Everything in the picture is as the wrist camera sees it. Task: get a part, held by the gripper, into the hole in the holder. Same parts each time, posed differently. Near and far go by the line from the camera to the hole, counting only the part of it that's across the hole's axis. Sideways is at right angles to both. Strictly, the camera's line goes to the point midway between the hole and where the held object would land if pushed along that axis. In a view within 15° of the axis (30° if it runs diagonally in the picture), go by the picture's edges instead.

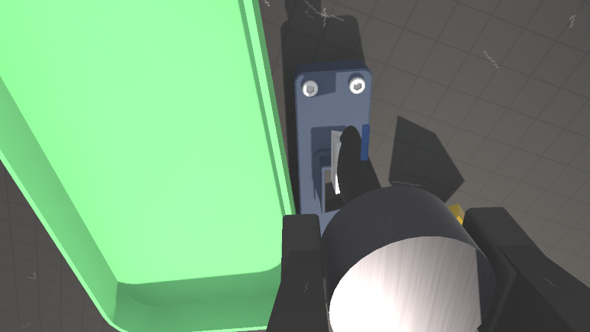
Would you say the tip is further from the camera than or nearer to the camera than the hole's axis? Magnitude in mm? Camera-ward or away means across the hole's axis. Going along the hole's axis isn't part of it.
20 mm nearer
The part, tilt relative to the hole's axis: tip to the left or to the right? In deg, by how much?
3° left
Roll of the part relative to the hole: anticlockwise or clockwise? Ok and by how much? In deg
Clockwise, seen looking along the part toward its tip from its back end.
0°
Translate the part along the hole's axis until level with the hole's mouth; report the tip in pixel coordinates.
[341, 142]
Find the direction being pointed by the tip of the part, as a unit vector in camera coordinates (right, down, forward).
[-0.01, -0.52, 0.85]

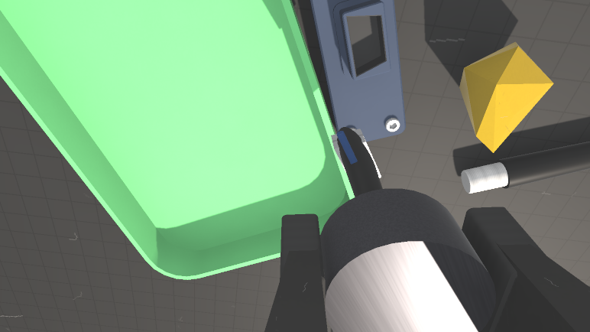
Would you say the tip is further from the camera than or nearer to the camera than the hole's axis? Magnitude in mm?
24 mm further
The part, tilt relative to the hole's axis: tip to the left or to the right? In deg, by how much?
0°
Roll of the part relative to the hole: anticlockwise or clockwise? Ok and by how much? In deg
13° anticlockwise
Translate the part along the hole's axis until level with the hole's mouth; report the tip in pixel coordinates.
[346, 126]
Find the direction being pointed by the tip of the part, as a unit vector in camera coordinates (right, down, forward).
[0.05, -0.54, 0.84]

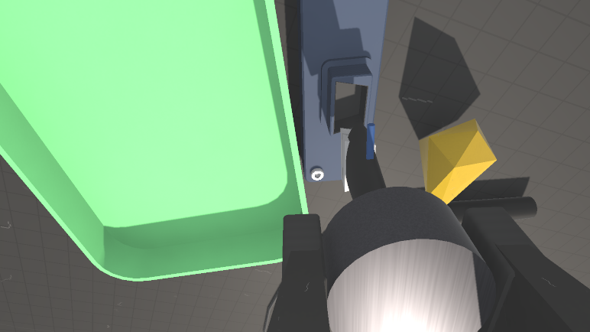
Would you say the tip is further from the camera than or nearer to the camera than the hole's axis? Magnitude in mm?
9 mm further
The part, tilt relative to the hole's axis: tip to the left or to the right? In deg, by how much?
0°
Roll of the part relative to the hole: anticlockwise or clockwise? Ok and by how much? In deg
2° anticlockwise
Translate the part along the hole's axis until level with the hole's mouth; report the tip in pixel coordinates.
[347, 131]
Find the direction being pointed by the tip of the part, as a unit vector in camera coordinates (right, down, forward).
[0.05, -0.54, 0.84]

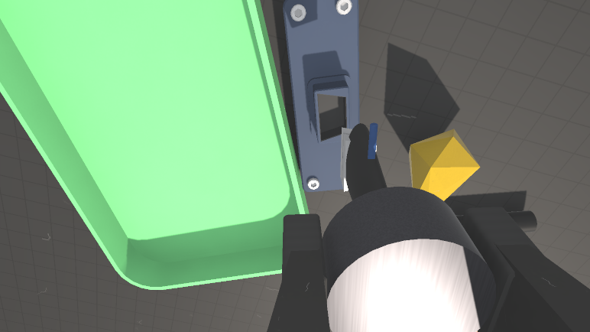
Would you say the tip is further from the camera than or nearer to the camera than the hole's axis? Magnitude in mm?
3 mm further
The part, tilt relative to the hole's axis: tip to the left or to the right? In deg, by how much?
0°
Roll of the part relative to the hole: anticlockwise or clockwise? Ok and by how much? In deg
3° clockwise
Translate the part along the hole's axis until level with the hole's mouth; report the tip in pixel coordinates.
[344, 120]
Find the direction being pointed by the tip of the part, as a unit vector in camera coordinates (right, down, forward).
[0.05, -0.54, 0.84]

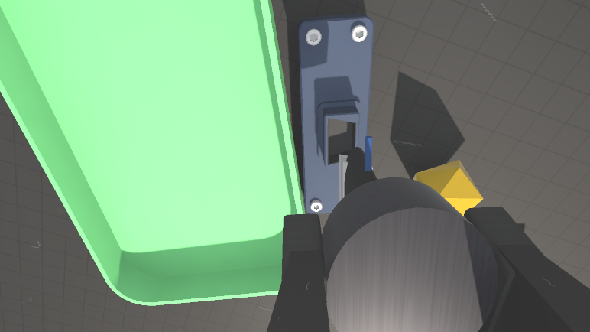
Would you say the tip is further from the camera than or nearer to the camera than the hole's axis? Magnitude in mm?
4 mm further
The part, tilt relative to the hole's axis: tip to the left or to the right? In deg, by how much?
3° left
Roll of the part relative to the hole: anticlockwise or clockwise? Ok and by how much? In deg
0°
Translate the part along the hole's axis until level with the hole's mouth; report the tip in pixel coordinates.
[344, 151]
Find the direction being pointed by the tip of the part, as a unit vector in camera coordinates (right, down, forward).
[0.06, -0.35, 0.94]

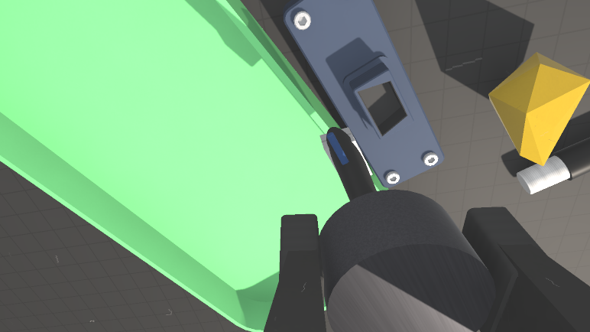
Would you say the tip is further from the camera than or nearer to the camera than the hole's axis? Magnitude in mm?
1 mm further
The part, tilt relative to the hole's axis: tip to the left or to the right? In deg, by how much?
3° left
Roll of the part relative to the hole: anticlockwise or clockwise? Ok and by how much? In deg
3° clockwise
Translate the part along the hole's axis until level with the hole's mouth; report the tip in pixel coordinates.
[338, 131]
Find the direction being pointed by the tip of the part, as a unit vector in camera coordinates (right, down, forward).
[-0.02, -0.55, 0.83]

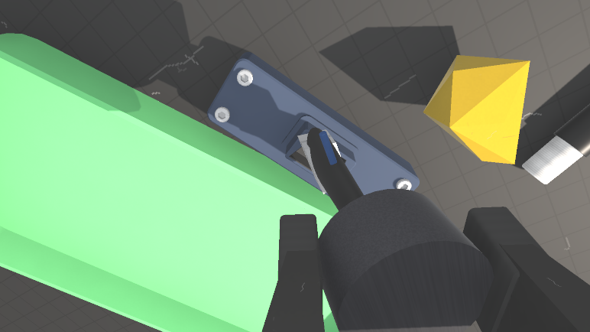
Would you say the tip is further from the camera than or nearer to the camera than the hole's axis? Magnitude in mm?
7 mm nearer
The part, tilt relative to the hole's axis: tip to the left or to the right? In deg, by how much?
15° left
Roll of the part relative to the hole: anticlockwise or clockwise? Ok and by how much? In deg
34° clockwise
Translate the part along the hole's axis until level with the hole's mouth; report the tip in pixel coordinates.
[318, 142]
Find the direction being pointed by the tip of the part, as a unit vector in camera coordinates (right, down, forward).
[-0.16, -0.53, 0.83]

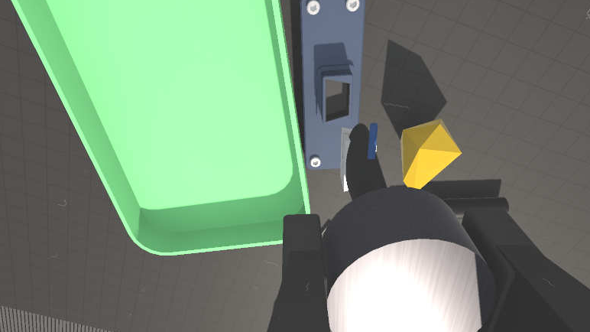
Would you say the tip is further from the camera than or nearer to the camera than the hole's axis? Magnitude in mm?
0 mm
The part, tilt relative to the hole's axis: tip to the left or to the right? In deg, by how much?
0°
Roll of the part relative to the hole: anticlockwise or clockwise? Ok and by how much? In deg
0°
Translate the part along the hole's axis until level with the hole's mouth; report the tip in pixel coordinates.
[337, 100]
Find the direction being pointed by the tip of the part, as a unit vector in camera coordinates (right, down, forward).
[0.05, -0.54, 0.84]
